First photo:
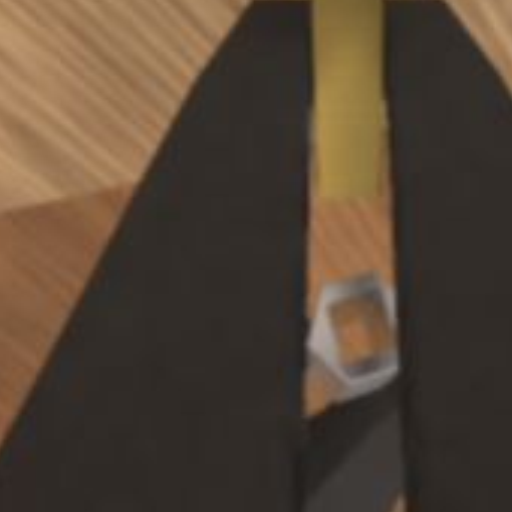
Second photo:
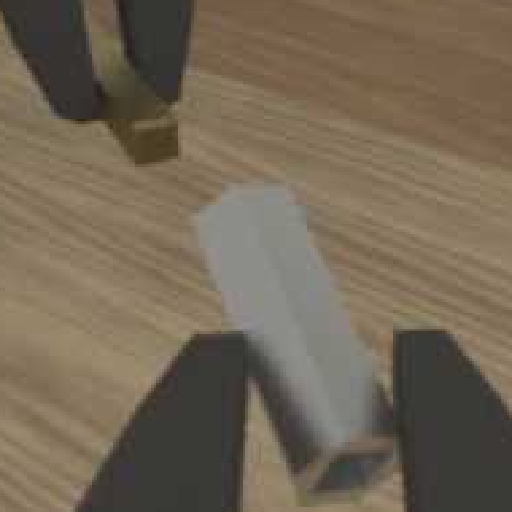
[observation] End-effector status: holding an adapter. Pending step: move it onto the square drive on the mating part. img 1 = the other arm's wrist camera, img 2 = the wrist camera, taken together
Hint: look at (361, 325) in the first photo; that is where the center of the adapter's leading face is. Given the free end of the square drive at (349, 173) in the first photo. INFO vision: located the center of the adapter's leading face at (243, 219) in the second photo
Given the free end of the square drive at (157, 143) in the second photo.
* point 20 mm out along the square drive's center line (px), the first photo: (350, 269)
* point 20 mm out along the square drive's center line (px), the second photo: (209, 210)
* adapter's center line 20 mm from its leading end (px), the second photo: (303, 359)
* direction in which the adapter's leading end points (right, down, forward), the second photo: [-0.36, -0.73, 0.58]
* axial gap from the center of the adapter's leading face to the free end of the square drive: 28 mm
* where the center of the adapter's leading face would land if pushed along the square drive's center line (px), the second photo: (164, 123)
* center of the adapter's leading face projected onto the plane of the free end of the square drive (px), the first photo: (361, 198)
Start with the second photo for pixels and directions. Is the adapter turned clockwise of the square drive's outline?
Yes.
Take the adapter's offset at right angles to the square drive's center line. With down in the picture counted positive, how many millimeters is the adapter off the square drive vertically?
-3 mm
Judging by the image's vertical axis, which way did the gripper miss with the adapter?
Up
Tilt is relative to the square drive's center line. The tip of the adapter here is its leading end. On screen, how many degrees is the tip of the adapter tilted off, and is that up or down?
19°, up
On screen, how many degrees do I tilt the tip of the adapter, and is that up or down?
19°, down
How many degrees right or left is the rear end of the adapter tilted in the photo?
3° left.
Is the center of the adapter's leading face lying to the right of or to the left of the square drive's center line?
right
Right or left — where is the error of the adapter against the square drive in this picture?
Right
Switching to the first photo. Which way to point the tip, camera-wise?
Away from the camera.
